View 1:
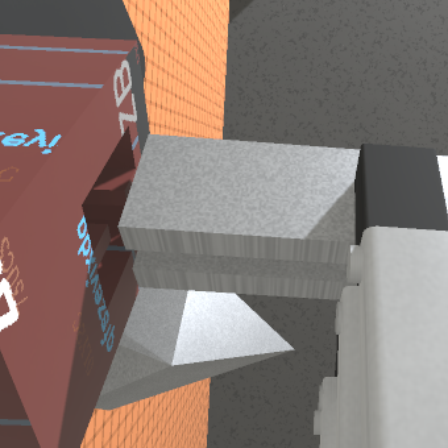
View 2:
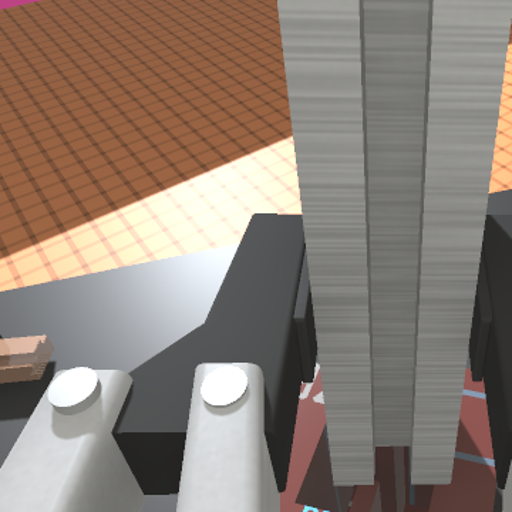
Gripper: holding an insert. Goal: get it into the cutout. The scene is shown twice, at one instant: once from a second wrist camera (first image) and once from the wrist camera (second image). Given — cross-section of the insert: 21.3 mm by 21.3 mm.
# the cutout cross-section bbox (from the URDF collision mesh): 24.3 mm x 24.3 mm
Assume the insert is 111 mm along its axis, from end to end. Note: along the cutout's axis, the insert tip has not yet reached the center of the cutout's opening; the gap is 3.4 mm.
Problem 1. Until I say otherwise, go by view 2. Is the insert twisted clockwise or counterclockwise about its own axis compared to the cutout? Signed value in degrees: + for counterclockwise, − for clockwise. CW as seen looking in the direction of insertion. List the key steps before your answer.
Across its leading end, its midline runs from (338, 430) to (446, 429)
Matched to the cutout, that would run from (341, 417) to (446, 442)
So it's rolled about 15° counterclockwise
So: 15
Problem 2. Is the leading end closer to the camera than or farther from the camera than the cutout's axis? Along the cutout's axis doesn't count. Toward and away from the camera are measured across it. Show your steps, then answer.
View 2: leading end at (392, 429), cutout at (377, 455)
View 1: leading end at (143, 211), cutout at (118, 214)
Let g be the gap along the axis, d the offset away from view 2's camera, and s the offset to the right in view 2
s ≈ 3.4 mm
In view 2 it looks 4.1 mm out along the axis: 0.48 g + 0.88 d - 0.02 s = 4.1
In view 1 it looks 4.6 mm out along the axis: 0.95 g + 0.16 d + 0.28 s = 4.6
Solving: g = 3.4 mm, d = 2.9 mm
So: farther
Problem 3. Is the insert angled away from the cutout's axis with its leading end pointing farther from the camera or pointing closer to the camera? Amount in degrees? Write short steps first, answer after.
If it were straight, the insert would be seen about 30° from end-on
It's seen about 30° from end-on
Its tail end leans 30 - 30 = 0°
So: 0°
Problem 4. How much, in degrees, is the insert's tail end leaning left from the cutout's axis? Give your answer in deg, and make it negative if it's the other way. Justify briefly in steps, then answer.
Leading end at (392, 429)
50 mm back along its center line: (394, 245)
If it were straight, that would be at (382, 243)
The difference has a component of 11.4 px right
At about 6.86 px/mm, that's 11.4 / 6.86 = 1.7 mm
Its tail end leans asin(1.7 / 50) = 2° that way, so its leading end points left
So: -2
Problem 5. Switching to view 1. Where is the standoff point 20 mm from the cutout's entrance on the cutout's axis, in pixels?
(225, 218)
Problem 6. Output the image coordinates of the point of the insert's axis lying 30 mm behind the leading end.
(297, 221)
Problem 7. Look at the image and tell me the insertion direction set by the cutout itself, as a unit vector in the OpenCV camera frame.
[-1.00, -0.04, -0.02]
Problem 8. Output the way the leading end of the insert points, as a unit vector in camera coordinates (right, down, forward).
[-1.00, -0.07, -0.04]
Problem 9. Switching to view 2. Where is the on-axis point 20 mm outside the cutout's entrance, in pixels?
(371, 395)
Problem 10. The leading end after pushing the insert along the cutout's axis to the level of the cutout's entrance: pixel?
(393, 439)
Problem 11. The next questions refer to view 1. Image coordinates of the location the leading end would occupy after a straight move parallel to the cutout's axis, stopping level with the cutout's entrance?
(126, 210)
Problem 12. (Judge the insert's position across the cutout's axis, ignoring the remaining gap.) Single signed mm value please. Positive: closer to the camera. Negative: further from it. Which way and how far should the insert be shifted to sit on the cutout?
4.4
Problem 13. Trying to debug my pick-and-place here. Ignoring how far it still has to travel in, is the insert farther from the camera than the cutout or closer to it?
Farther
